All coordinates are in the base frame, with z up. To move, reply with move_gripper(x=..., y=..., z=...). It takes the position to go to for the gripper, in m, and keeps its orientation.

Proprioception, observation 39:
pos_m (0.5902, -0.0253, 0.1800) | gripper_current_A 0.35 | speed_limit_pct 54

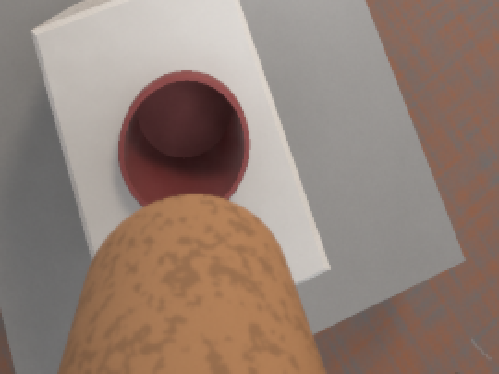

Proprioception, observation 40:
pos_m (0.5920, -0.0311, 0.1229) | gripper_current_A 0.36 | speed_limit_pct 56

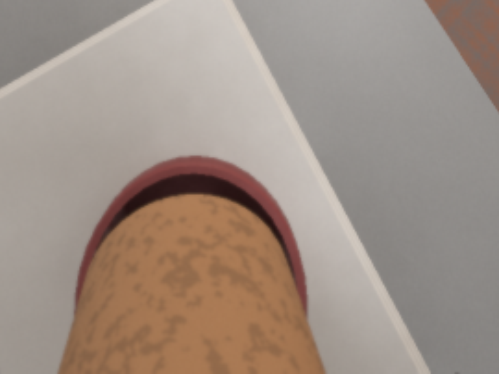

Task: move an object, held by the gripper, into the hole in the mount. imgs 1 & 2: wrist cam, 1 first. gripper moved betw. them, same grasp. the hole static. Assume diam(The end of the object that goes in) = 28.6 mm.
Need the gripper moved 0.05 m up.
move_gripper(x=0.5920, y=-0.0311, z=0.1729)
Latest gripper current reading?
0.36 A
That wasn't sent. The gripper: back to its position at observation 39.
move_gripper(x=0.5902, y=-0.0253, z=0.1800)
